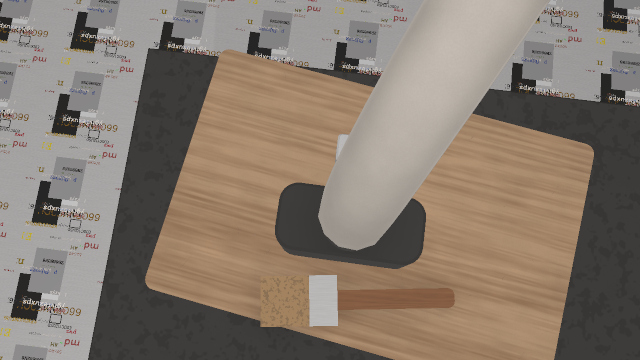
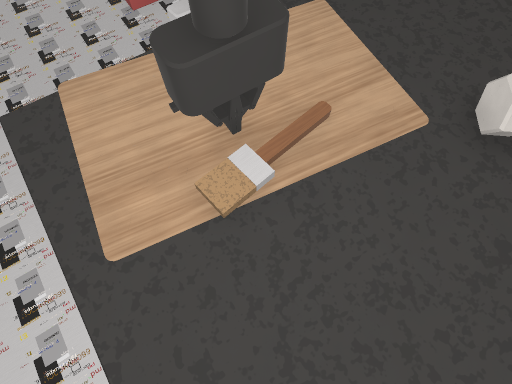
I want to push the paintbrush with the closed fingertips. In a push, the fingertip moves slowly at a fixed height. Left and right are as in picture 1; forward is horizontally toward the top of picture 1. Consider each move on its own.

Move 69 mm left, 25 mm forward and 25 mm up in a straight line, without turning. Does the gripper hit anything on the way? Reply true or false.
false

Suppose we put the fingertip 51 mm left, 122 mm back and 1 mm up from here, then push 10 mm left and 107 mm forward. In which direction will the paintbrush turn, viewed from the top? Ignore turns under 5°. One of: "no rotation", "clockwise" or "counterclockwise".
clockwise

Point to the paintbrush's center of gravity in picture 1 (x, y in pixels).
[337, 300]

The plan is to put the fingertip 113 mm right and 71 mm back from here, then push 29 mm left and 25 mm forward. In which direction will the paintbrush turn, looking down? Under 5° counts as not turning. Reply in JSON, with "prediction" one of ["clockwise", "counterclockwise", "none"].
{"prediction": "counterclockwise"}

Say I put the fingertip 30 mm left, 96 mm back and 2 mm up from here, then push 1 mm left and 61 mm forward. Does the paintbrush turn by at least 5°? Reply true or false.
true

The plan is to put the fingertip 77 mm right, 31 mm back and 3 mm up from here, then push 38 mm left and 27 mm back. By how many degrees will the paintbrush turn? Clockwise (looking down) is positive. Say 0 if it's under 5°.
15

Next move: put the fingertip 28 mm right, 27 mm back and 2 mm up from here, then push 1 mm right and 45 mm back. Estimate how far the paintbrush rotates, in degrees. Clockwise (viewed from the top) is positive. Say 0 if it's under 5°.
24

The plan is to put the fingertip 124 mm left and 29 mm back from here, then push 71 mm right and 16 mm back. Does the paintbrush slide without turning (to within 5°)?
Yes

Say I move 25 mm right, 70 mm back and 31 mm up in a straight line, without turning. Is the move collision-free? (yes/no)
yes

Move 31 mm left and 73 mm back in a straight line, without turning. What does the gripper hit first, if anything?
The paintbrush
